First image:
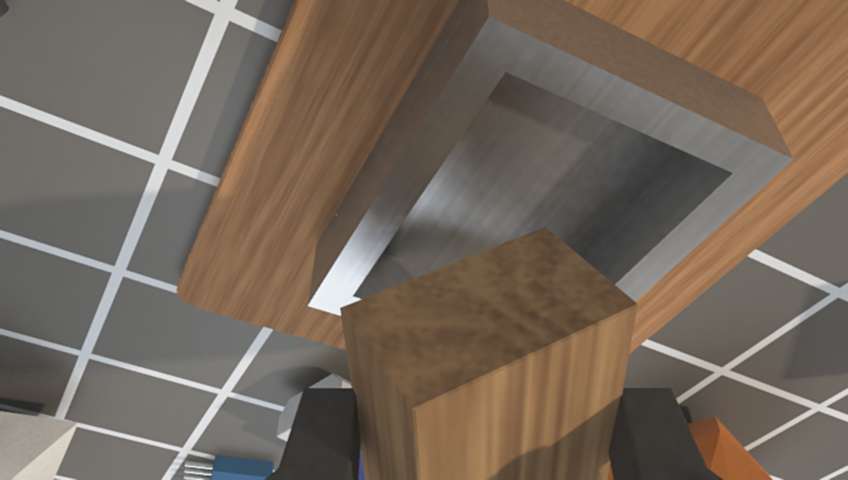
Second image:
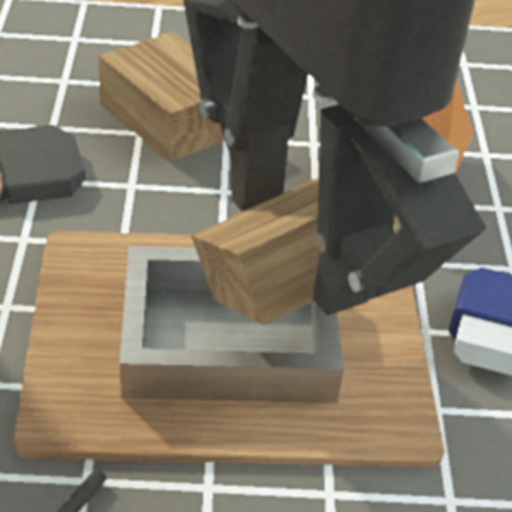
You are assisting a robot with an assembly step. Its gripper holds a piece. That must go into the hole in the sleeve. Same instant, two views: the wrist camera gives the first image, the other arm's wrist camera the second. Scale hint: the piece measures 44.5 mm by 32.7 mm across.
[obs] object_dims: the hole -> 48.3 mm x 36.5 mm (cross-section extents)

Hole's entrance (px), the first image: (526, 239)
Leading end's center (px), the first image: (450, 374)
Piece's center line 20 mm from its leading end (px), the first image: (525, 468)
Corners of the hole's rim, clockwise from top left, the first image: (505, 71), (733, 173), (541, 354), (352, 296)
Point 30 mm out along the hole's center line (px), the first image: (549, 415)
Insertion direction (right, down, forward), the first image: [0.00, -0.72, 0.69]
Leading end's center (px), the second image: (308, 278)
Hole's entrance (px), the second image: (231, 304)
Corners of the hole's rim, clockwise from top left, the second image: (147, 259), (312, 264), (321, 353), (141, 348)
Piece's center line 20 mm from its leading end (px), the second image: (286, 210)
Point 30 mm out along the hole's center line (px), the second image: (237, 219)
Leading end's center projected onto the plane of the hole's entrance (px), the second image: (303, 312)
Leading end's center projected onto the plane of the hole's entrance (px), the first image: (448, 310)
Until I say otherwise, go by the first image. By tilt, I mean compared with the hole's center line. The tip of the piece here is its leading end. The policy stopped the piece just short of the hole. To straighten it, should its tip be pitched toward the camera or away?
Its tip should be pitched toward the camera.
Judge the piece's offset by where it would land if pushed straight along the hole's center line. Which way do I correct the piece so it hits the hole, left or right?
right
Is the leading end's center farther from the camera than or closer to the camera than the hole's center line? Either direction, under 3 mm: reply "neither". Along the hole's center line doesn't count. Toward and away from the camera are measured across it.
Farther
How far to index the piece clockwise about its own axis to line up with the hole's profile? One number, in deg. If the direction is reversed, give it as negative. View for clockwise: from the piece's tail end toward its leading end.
27
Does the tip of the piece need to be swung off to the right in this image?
Yes.
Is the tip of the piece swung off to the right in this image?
No.
